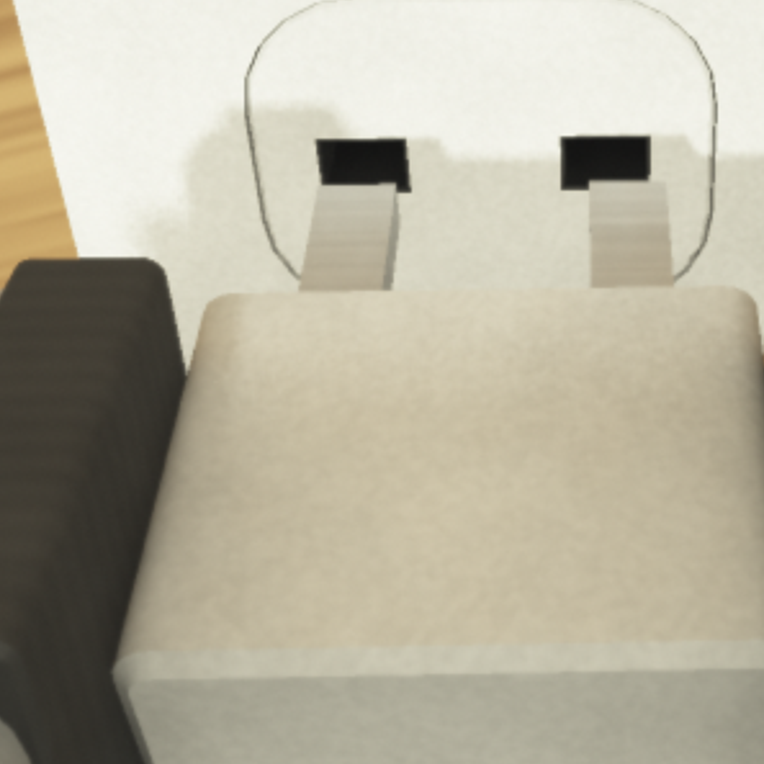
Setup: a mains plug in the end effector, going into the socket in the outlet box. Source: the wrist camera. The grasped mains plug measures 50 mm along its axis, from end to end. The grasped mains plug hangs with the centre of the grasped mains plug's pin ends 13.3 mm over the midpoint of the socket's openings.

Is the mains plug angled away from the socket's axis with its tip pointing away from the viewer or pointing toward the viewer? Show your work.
Tip at (494, 198)
50 mm back along its center line: (464, 727)
If it were straight, that would be at (459, 679)
The difference has a component of 51.0 px away from the viewer
At about 11.12 px/mm, that's 51.0 / 11.12 = 4.6 mm
Its back end leans asin(4.6 / 50) = 5° that way, so its tip points toward the viewer
Answer: toward
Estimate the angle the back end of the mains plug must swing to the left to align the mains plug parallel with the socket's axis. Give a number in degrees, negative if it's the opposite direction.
+1
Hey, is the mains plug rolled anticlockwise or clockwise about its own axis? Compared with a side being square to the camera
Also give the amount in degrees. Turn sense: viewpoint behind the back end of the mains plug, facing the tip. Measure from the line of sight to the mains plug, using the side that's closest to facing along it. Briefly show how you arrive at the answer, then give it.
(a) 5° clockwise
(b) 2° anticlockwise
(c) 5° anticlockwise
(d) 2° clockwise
Across its tip, its midline runs from (321, 200) to (665, 196)
Square to the camera, that would run from (320, 187) to (664, 208)
So it's rolled about 5° anticlockwise
Answer: c
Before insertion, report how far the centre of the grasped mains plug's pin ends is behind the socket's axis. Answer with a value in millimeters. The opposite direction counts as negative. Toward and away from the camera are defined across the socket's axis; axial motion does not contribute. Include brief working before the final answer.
Tip at (494, 198), socket at (484, 164)
Gap along the axis ≈ 13.3 mm
Pushed straight in, it lands at (499, 116)
Its miss has a component of 49.0 px toward the viewer
Scale that way ≈ 9.53 px/mm
Offset = 49.0 / 9.53 = 5.1 mm
Answer: -5.1
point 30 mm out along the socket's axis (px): (467, 374)
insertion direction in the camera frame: [-0.02, -0.60, 0.80]
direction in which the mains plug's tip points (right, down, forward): [-0.02, -0.67, 0.74]
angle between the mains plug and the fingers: 7°
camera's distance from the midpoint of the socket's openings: 14.4 cm
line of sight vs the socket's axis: 32°
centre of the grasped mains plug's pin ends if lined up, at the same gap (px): (477, 248)
